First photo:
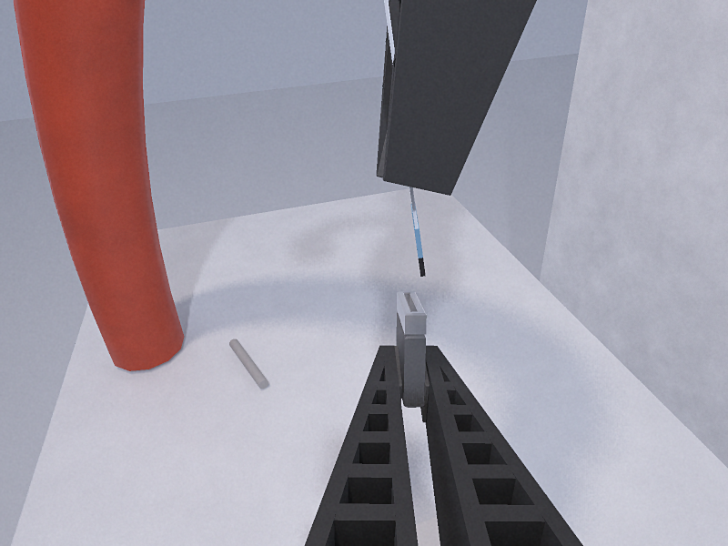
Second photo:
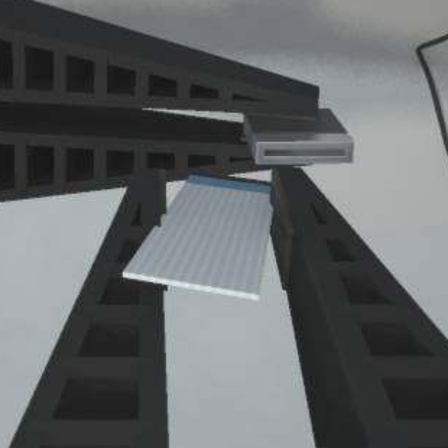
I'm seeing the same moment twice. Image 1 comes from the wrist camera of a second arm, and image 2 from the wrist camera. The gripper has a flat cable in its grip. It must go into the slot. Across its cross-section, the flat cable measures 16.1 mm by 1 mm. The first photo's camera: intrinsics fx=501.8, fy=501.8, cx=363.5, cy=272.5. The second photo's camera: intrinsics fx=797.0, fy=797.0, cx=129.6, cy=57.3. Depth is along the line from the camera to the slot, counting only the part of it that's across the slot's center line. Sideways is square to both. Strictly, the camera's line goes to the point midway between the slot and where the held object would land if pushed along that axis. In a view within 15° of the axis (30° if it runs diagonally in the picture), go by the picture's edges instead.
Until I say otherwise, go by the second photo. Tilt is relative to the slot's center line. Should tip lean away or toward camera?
toward

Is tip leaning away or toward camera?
away

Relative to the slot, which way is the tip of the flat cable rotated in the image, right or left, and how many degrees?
Right, 7 degrees

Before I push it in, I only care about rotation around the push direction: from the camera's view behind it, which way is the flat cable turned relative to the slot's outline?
Clockwise

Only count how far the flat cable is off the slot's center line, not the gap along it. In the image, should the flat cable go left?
No

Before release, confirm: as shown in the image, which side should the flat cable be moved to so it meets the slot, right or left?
Right

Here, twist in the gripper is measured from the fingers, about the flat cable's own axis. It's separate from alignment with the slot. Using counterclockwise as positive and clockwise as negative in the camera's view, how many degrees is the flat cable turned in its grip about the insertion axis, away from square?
-6°

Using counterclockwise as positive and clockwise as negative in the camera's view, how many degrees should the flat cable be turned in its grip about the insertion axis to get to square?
+6°
